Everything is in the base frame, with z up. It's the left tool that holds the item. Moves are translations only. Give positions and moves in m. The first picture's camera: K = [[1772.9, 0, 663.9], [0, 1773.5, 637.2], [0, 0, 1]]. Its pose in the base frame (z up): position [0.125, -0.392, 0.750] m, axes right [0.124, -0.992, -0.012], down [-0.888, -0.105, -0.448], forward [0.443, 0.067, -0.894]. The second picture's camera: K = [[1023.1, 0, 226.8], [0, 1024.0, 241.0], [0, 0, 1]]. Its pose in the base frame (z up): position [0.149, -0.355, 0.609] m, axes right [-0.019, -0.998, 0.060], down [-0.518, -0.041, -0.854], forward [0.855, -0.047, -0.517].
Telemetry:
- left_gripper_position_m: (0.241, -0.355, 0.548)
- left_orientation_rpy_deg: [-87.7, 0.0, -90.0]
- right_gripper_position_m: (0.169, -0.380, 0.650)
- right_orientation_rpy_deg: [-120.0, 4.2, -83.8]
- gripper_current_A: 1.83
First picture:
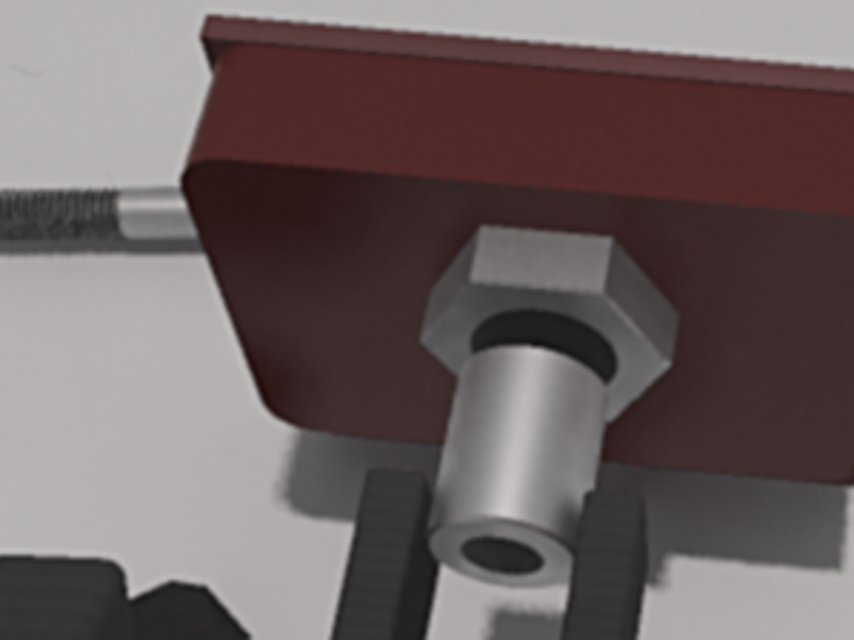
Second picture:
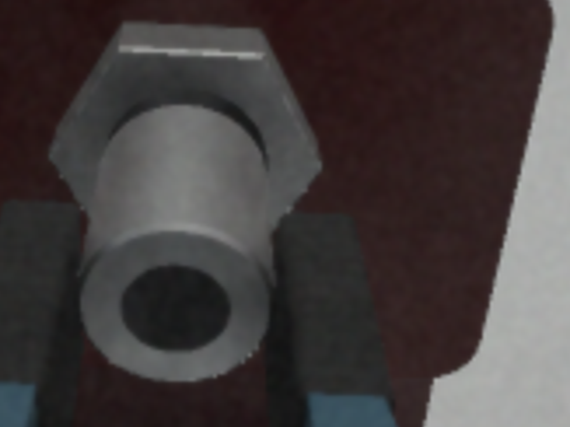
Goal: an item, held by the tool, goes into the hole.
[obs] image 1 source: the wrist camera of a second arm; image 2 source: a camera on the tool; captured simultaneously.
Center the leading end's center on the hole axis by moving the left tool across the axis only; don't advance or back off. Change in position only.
(0.000, 0.000, -0.001)
